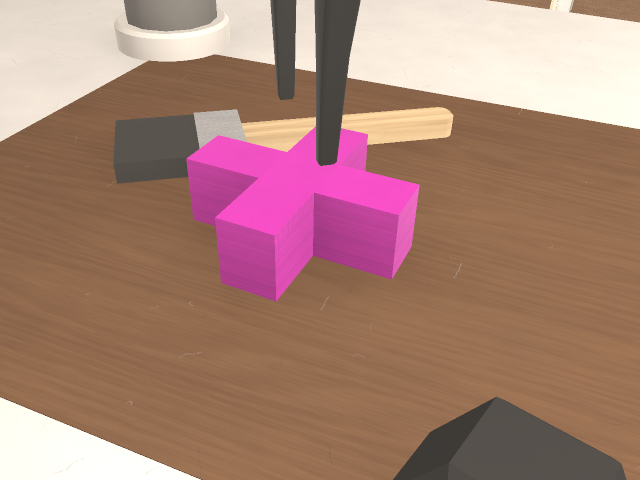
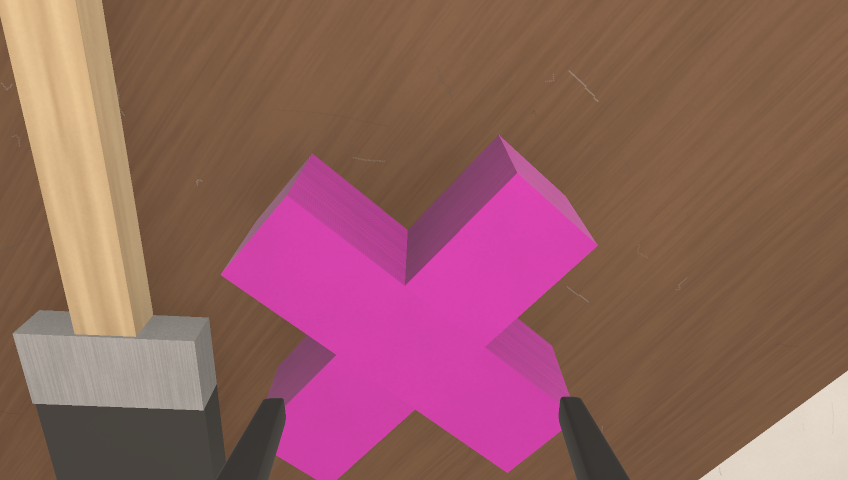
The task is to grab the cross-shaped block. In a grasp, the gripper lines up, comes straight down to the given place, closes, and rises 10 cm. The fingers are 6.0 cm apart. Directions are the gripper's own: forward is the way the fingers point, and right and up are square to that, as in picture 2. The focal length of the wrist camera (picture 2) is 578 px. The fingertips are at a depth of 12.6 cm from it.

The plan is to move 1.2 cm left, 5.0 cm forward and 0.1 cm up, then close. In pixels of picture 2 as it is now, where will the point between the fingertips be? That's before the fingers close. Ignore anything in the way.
(380, 290)

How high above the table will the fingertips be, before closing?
0.6 cm

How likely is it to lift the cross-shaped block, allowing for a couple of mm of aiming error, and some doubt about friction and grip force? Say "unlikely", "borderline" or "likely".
unlikely
